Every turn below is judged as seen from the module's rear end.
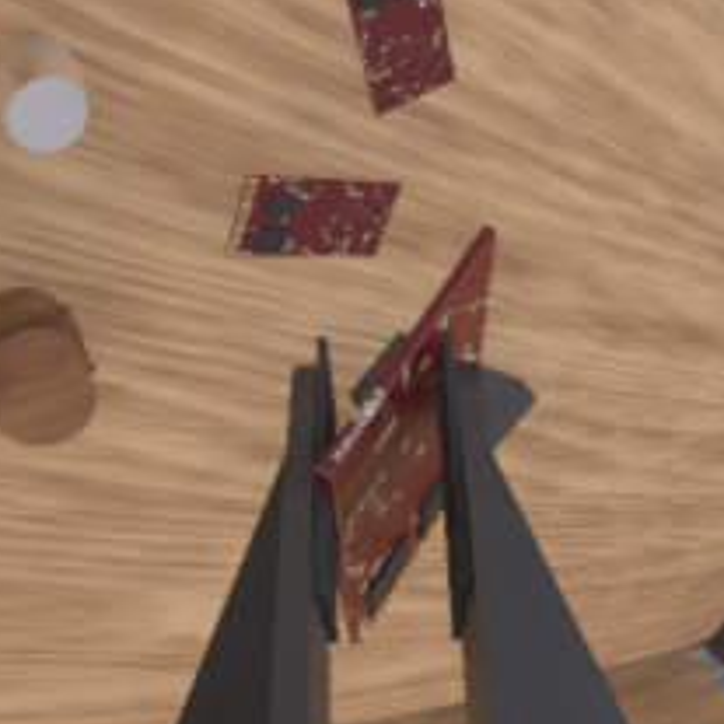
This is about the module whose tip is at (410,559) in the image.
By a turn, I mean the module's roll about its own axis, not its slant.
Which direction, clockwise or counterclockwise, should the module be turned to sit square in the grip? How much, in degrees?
Counterclockwise, 32°
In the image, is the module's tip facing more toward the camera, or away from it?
Away
